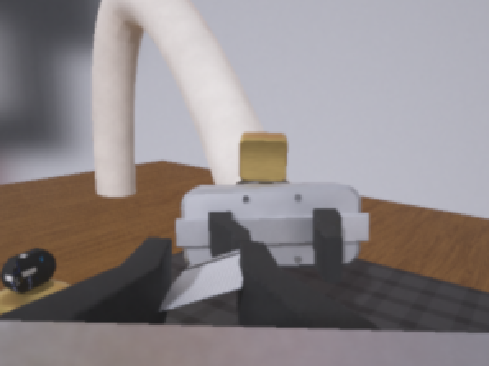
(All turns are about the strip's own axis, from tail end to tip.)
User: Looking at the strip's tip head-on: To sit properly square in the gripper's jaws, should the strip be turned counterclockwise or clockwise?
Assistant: counterclockwise
